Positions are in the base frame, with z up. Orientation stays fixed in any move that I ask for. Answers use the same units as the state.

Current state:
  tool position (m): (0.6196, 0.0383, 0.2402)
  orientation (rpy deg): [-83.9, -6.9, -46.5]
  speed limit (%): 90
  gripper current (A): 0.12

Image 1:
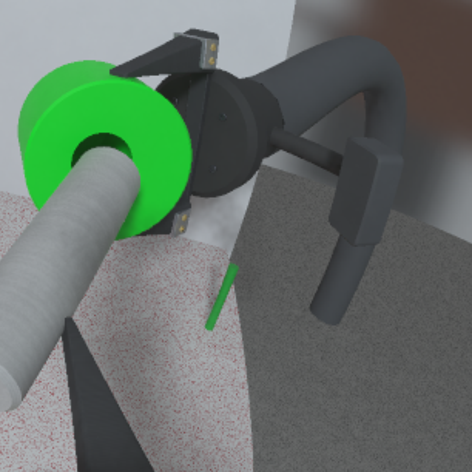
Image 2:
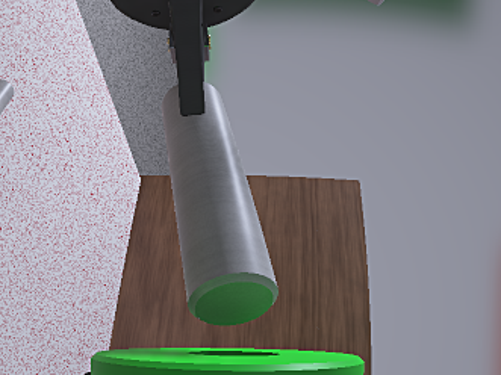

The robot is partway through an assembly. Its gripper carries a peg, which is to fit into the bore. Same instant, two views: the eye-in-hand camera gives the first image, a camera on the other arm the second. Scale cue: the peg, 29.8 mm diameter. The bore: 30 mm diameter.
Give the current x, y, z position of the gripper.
(0.6196, 0.0383, 0.2402)
